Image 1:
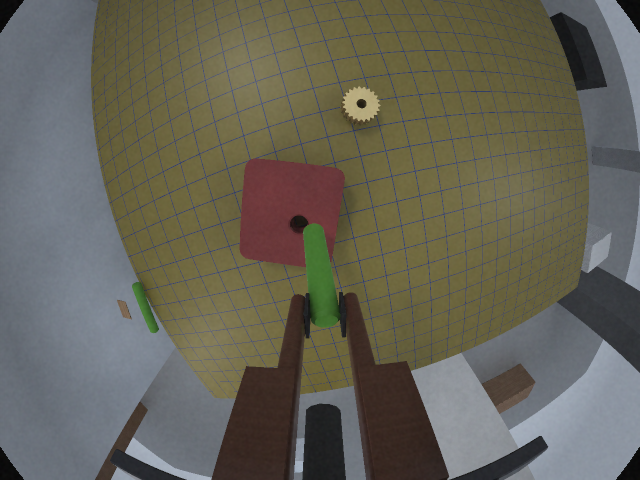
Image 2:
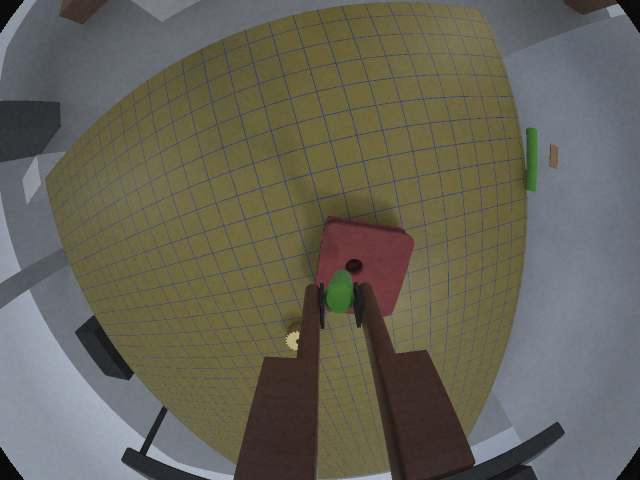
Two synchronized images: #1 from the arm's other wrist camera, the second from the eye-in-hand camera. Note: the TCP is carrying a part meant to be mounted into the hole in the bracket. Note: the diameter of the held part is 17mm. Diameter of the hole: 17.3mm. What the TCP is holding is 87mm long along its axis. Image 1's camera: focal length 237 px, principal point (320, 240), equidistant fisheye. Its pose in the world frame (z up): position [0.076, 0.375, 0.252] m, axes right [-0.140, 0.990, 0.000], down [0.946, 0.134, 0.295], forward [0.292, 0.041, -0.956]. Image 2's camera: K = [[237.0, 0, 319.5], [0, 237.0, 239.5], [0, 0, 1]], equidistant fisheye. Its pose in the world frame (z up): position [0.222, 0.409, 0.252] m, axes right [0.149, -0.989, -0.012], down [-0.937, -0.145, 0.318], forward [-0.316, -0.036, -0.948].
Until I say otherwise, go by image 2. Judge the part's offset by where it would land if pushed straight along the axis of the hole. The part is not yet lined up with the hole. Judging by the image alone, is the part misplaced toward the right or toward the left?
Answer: Toward the left
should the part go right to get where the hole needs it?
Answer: yes
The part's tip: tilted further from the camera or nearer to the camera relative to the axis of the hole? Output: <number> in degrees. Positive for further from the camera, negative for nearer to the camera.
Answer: 21
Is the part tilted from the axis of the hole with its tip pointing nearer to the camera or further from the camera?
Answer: further
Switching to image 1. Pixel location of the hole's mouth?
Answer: (298, 225)
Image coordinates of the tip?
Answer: (313, 230)
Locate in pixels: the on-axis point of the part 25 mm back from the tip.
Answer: (316, 250)
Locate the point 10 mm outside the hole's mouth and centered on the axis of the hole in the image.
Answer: (297, 227)
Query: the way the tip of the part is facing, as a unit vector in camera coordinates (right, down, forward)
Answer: [-0.10, -0.61, 0.79]
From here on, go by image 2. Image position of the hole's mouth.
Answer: (354, 267)
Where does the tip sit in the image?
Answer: (341, 278)
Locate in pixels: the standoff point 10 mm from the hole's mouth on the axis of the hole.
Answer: (355, 272)
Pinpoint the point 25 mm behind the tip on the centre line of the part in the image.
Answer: (341, 282)
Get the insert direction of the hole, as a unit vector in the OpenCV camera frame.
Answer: [0.01, -0.32, 0.95]
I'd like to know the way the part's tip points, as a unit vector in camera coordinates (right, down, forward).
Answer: [0.11, 0.04, 0.99]
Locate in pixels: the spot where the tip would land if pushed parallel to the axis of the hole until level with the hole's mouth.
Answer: (340, 268)
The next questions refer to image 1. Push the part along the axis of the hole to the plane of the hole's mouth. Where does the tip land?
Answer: (314, 224)
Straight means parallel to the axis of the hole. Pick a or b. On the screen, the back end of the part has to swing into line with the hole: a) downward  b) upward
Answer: b
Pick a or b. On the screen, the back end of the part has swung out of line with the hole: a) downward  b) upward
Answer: a
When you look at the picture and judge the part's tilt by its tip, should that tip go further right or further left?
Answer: The tip should go further right.
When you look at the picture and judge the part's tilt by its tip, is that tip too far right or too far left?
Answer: The tip is too far left.
